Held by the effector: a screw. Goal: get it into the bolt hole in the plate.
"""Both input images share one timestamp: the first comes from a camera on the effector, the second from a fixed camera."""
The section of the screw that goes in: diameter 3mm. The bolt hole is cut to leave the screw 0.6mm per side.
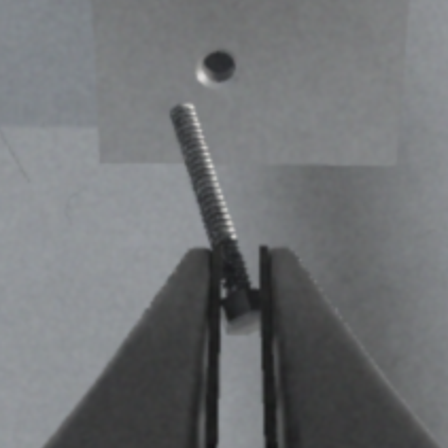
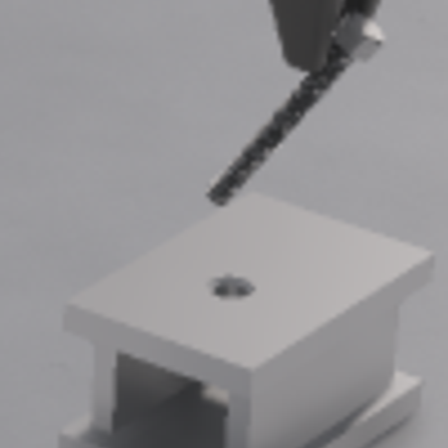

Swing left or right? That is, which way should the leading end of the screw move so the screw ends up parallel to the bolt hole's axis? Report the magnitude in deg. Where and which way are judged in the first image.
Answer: Right, 19°

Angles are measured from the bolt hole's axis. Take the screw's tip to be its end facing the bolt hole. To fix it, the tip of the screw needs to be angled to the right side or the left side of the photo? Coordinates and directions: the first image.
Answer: It needs to be angled to the right side.

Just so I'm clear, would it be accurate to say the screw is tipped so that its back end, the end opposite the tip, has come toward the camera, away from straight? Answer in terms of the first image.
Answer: No

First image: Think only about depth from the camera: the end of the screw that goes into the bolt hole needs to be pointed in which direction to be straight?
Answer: Away from the camera
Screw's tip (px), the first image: (181, 109)
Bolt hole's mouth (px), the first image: (218, 69)
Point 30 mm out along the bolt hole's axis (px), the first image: (213, 189)
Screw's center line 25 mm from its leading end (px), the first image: (245, 310)
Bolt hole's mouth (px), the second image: (230, 287)
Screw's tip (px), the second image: (214, 198)
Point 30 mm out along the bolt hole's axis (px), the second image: (246, 43)
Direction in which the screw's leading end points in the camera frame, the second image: [-0.57, 0.66, 0.49]
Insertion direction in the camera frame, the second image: [-0.01, 0.87, 0.50]
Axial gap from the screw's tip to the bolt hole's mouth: 12 mm
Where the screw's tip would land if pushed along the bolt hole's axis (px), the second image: (208, 298)
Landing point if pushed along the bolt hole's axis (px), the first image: (186, 66)
